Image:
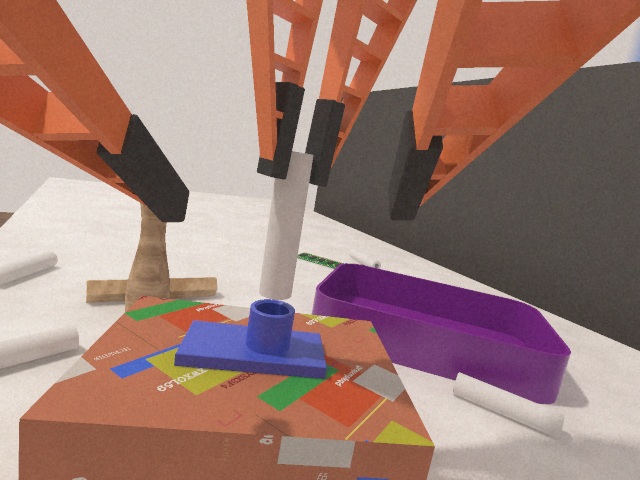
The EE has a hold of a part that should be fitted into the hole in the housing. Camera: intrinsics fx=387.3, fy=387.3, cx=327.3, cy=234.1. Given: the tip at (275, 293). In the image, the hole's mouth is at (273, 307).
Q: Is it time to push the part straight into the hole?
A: Yes. It's lined up and straight, so guide it straight in.

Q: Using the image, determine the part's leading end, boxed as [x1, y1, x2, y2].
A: [258, 287, 291, 299]

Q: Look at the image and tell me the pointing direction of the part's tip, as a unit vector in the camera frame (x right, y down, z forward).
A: [-0.16, 0.97, 0.19]

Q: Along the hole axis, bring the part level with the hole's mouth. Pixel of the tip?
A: (273, 307)

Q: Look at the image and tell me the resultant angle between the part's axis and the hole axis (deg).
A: 0°
